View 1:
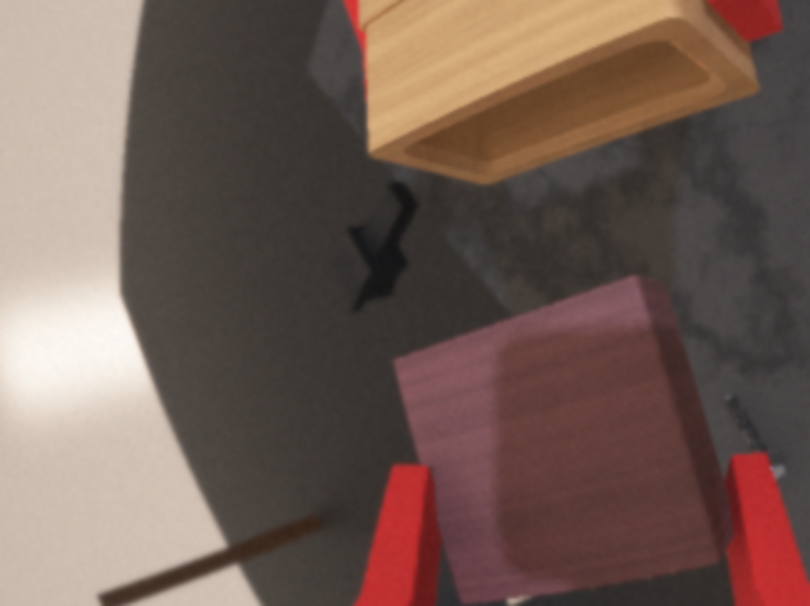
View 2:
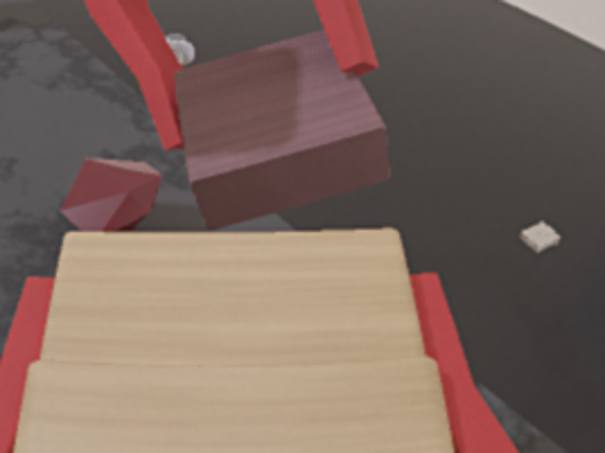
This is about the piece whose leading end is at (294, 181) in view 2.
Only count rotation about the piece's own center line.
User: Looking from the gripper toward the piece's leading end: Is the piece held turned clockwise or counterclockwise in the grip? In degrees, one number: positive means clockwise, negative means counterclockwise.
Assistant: -22
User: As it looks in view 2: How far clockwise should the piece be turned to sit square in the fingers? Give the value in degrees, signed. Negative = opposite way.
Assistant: -22
